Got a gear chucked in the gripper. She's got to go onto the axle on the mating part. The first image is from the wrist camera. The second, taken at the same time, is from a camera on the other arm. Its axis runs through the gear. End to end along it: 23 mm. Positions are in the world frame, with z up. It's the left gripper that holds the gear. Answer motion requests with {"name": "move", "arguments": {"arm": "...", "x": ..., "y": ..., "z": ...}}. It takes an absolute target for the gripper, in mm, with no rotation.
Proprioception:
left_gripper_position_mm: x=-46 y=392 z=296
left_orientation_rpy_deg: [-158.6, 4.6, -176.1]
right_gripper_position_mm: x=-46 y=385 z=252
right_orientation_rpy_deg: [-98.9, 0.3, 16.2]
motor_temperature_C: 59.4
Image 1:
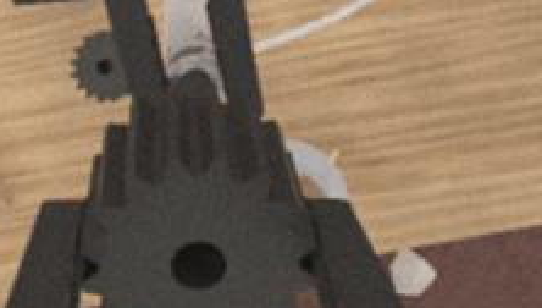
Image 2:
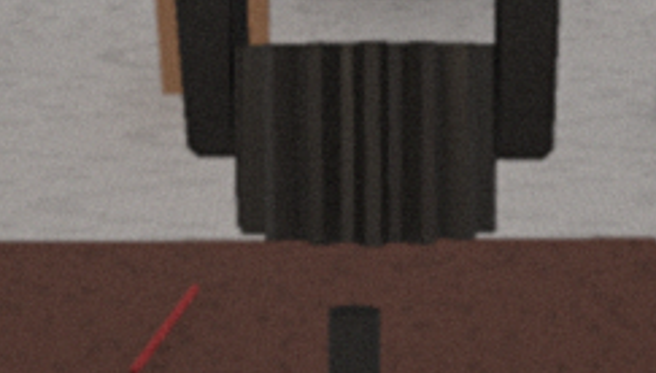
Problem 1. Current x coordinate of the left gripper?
-46 mm

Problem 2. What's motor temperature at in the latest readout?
59.4 C
